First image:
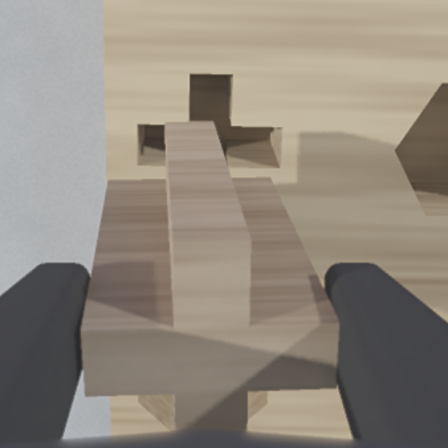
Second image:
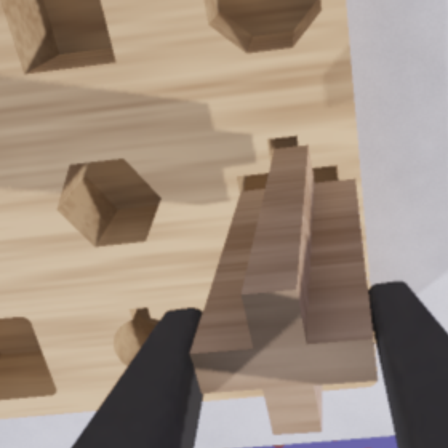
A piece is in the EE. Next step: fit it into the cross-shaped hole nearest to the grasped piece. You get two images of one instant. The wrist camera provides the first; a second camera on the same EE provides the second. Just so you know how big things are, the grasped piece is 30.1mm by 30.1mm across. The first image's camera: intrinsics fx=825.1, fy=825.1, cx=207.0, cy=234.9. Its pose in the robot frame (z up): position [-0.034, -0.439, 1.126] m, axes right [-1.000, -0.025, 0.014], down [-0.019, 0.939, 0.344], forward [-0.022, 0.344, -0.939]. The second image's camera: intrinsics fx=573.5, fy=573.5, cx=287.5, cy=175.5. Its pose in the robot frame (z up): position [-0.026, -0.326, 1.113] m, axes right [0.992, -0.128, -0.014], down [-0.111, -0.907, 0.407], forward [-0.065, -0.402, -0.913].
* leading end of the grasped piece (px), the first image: (189, 200)
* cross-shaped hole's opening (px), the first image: (209, 146)
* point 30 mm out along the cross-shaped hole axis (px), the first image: (212, 188)
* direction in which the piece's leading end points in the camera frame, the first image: [-0.06, -0.35, 0.94]
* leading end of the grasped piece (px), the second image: (299, 200)
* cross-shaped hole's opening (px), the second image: (288, 184)
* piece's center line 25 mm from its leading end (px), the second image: (295, 250)
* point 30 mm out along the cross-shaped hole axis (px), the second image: (287, 234)
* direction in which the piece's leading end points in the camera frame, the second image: [0.06, -0.41, 0.91]
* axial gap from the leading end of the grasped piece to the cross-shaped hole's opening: 0.022 m
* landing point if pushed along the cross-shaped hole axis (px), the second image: (299, 167)
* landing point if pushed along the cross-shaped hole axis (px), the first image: (190, 169)
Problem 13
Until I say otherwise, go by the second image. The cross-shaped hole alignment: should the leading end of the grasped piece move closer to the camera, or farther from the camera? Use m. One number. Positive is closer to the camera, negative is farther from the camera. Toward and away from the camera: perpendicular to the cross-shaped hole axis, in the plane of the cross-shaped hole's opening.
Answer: -0.006
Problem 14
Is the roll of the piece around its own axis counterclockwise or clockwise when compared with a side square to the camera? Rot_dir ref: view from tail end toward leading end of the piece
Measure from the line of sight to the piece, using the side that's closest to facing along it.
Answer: counterclockwise
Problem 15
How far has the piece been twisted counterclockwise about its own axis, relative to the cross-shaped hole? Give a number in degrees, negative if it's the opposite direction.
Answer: 1.4
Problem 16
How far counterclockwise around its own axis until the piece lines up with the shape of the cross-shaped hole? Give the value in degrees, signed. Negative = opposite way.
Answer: -1.4
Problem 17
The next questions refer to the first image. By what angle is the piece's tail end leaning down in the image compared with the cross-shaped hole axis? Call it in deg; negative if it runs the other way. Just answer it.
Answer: 0.1
